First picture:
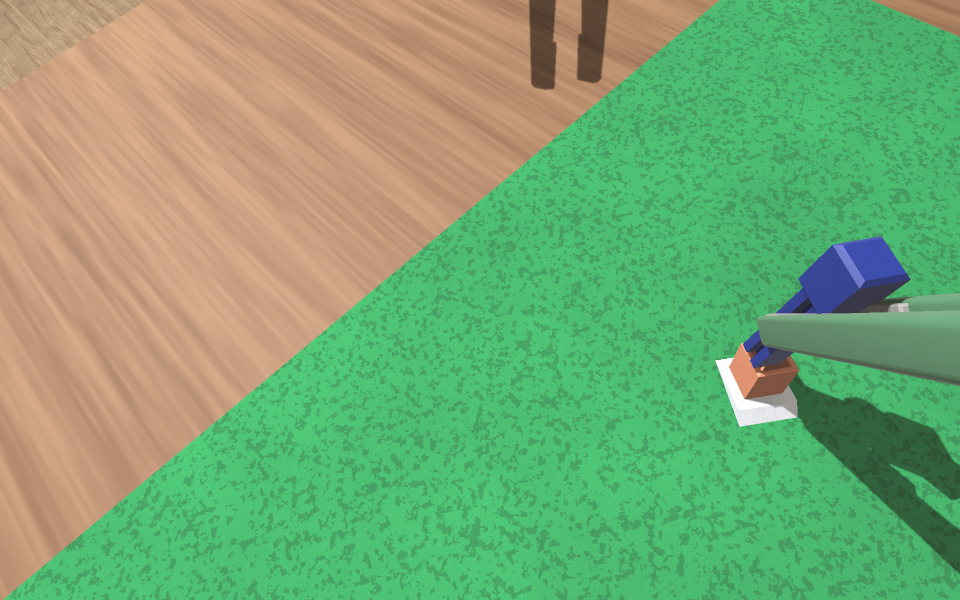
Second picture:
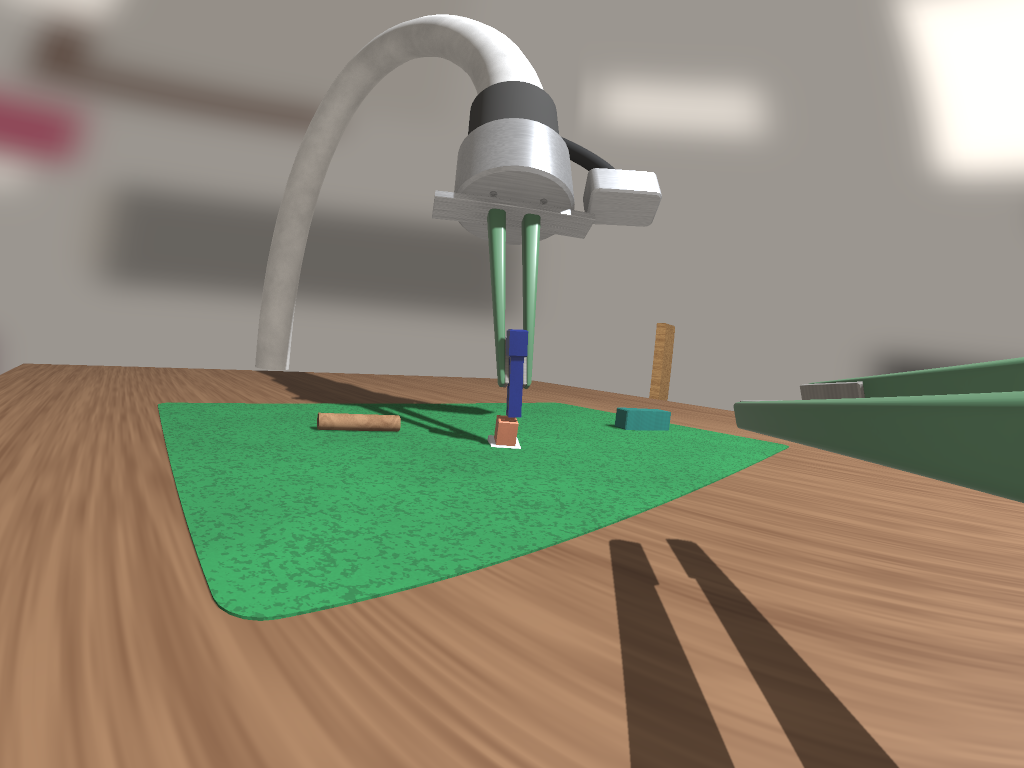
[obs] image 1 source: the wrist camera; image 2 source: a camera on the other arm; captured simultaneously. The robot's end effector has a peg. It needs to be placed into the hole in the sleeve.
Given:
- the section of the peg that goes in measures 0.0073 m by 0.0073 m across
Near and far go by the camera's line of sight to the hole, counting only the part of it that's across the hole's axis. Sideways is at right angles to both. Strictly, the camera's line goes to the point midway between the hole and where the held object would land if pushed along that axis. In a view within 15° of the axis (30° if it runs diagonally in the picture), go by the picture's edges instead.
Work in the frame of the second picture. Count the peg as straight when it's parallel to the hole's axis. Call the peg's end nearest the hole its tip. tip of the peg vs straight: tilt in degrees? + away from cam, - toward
-9.2°
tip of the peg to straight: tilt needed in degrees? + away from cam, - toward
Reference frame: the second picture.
+9.2°
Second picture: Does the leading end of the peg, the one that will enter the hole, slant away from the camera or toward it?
toward
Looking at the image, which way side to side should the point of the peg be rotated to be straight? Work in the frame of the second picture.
Left
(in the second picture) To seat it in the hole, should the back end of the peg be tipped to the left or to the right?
right
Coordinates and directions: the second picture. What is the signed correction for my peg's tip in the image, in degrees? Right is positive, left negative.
-5.3°
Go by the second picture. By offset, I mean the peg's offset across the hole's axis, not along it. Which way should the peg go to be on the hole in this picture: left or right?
left
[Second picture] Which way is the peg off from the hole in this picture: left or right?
right
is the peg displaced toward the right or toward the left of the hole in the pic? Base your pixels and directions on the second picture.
toward the right
